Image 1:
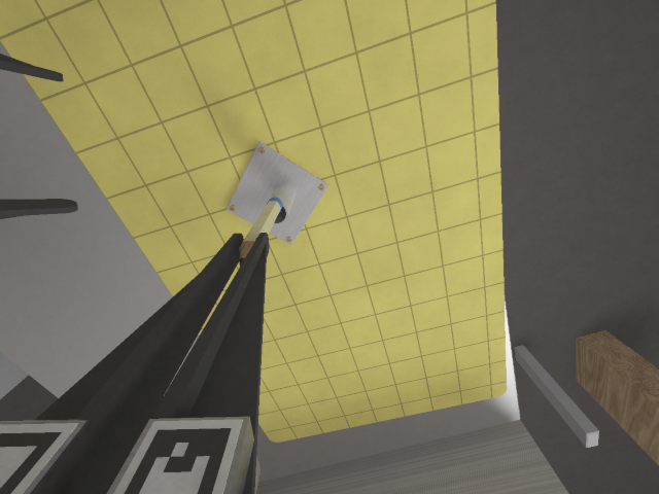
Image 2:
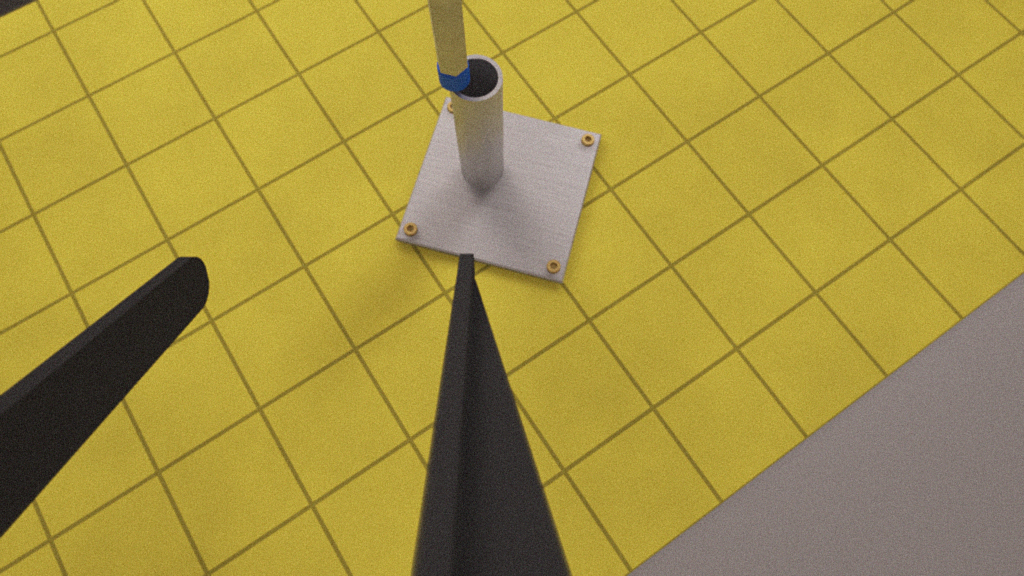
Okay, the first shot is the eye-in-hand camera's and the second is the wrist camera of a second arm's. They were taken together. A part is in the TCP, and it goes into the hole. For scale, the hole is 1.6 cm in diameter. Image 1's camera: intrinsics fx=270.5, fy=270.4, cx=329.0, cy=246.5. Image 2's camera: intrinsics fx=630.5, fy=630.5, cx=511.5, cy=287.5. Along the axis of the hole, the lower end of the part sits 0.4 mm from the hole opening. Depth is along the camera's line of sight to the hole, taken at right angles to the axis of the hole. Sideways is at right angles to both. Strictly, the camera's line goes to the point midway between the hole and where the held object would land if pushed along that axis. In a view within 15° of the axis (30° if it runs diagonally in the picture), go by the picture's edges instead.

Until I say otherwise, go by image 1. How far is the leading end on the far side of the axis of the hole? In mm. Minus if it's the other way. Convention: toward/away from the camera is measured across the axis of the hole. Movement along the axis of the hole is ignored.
-6.6
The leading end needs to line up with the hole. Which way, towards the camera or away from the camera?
away
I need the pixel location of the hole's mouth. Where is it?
(275, 213)
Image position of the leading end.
(275, 203)
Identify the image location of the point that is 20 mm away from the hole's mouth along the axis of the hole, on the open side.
(270, 222)
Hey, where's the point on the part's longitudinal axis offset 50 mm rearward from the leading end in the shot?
(261, 229)
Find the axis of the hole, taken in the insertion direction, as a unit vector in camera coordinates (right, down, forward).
[-0.02, -0.43, 0.90]
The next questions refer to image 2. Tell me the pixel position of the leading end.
(454, 80)
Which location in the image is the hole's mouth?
(475, 77)
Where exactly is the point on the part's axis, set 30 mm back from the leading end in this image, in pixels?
(446, 18)
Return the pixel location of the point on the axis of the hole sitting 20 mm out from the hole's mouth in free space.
(472, 38)
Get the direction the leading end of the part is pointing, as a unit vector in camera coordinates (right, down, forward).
[-0.01, 0.30, 0.95]
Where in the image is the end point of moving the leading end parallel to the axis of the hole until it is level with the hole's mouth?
(454, 80)
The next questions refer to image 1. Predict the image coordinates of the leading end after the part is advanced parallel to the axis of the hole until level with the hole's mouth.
(275, 203)
